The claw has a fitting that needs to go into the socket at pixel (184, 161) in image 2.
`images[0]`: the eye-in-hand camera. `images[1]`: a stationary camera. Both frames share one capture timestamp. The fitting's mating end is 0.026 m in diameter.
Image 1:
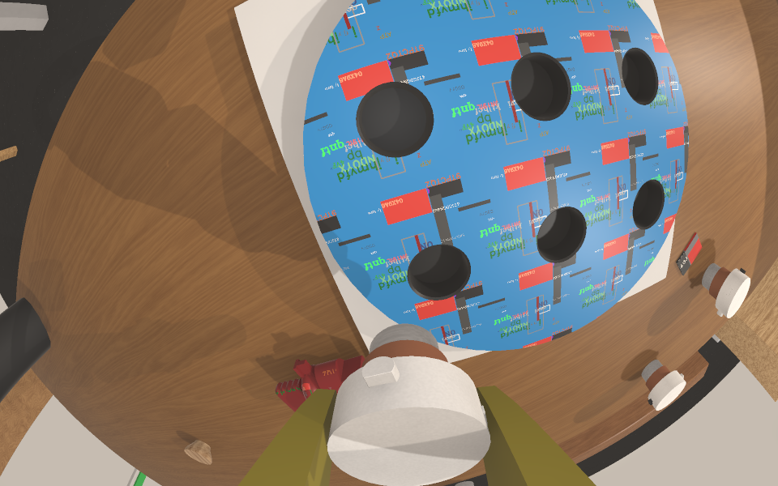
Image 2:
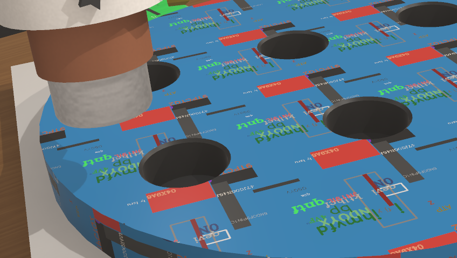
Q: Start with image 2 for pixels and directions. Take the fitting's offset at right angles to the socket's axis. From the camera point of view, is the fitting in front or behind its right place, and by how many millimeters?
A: In front, 13 mm
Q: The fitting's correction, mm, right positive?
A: 19 mm
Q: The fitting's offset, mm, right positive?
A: -19 mm
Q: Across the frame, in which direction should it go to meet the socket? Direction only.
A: right
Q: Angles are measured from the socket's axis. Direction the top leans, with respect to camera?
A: Away from the camera.
